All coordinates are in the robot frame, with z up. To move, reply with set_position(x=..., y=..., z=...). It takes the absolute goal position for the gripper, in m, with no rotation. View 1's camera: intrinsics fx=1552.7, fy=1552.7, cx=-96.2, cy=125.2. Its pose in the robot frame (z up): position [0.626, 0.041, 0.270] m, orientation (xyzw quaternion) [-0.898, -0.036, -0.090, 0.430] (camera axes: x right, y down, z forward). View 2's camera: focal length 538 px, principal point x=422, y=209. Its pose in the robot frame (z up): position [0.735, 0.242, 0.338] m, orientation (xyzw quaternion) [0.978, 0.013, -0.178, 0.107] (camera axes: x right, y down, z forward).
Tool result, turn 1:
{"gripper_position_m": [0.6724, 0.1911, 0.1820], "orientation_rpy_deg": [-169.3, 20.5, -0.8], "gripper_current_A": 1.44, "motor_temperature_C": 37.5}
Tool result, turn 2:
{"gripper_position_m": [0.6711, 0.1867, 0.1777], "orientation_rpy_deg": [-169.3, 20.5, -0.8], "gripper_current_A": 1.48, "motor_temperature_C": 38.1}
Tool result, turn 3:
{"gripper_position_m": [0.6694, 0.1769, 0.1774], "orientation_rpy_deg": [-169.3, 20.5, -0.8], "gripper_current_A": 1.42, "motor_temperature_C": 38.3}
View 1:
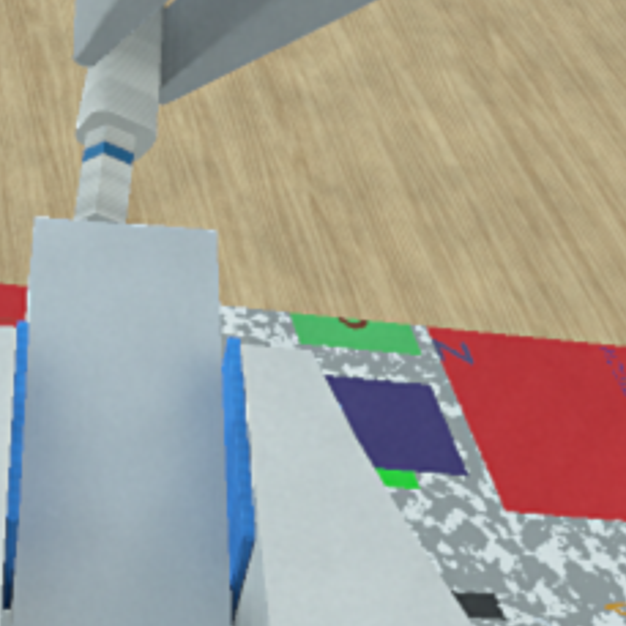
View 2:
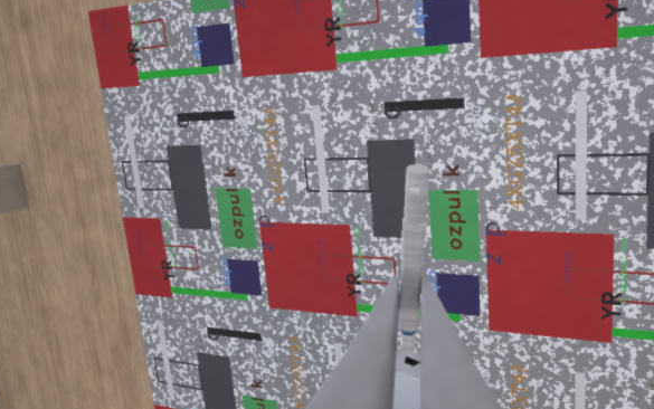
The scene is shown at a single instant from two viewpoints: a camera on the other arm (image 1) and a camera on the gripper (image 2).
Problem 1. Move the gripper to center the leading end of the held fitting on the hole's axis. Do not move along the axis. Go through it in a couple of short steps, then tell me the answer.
Now at [0.6694, 0.1769, 0.1774]
Move by [0.0017, -0.0003, 0.0007]
x: 0.6694 + 0.0017 = 0.6711
y: 0.1769 - 0.0003 = 0.1766
z: 0.1774 + 0.0007 = 0.1781
Answer: set_position(x=0.6711, y=0.1766, z=0.1781)

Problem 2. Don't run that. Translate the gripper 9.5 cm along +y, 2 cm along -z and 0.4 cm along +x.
set_position(x=0.6734, y=0.2719, z=0.1574)
